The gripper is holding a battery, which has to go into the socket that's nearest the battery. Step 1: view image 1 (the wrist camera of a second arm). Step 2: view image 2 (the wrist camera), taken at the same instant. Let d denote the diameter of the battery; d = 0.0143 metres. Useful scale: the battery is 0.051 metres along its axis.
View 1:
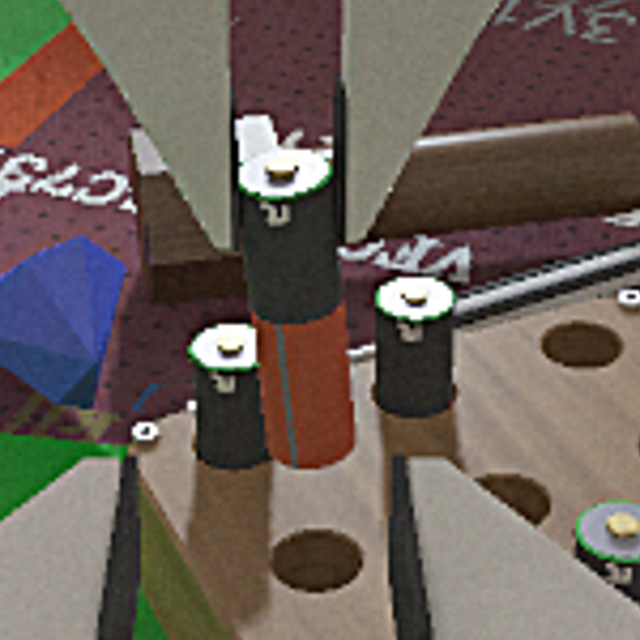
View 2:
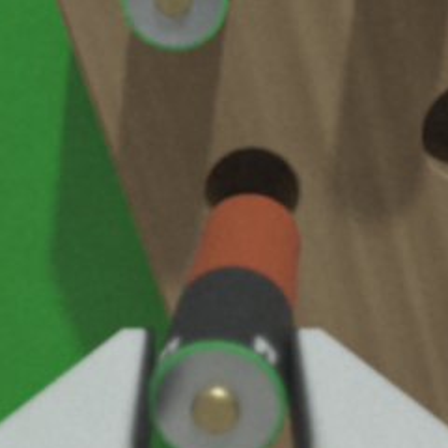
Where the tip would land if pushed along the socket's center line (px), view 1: (315, 556)
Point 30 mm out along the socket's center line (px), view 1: (312, 416)
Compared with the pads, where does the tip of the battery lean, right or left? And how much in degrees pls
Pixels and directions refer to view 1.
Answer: Right, 5.3°
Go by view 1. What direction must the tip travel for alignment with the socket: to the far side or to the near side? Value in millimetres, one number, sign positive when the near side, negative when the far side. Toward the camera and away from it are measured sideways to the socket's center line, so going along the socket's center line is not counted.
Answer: +0.8
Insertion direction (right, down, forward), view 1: [0.04, 0.79, 0.61]
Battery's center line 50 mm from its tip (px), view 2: (216, 407)
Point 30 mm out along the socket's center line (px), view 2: (250, 263)
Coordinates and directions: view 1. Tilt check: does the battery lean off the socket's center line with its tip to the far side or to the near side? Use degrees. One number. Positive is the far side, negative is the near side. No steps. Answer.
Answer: -0.1
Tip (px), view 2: (250, 242)
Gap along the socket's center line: 23.9 mm
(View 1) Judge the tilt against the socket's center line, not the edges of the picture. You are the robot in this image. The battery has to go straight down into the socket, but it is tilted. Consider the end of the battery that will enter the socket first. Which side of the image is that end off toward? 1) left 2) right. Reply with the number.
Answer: 2
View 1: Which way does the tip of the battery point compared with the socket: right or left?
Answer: Right
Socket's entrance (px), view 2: (251, 195)
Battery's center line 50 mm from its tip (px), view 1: (282, 171)
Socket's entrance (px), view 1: (316, 559)
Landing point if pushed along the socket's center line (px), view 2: (251, 190)
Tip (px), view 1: (312, 443)
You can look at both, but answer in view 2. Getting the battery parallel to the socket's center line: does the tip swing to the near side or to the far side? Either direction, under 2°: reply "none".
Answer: none
